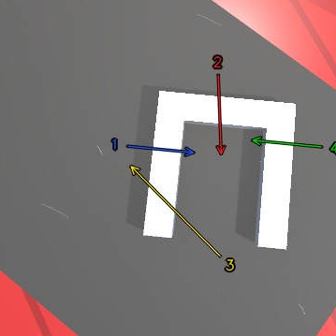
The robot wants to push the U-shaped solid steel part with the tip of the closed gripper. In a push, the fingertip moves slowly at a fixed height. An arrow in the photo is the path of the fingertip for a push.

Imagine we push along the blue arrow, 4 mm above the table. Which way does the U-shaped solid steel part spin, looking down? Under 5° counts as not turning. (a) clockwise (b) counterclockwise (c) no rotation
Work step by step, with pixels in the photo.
The push goes from (127, 146) to (193, 152).
In the photo, it goes mostly right.
The center of mass is at (221, 155).
The push's line passes through the center of mass.
Pushing right, through the center of mass, slides it with almost no turn.
Answer: c
